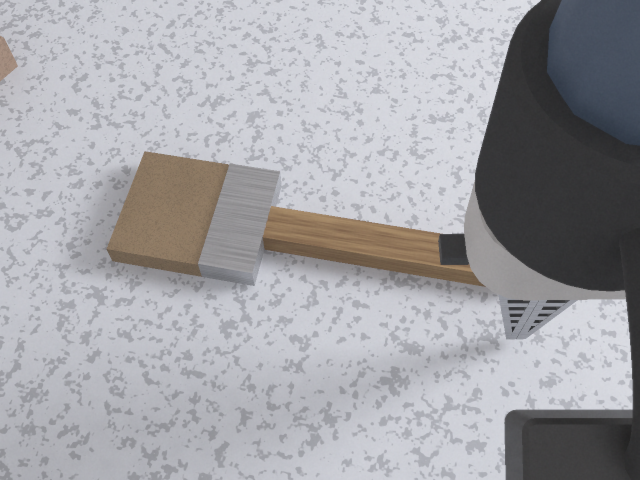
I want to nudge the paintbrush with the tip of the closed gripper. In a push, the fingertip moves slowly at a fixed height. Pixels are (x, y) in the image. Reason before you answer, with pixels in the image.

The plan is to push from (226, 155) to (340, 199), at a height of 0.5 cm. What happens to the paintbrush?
Center of mass: (273, 228)
Looking along the push, its line passes 3.0 cm left of the center of mass.
The fingertip meets that side 76° from head-on, so it slides along it, and the force ends up near the center of mass.
Answer: It slides along with almost no turn.
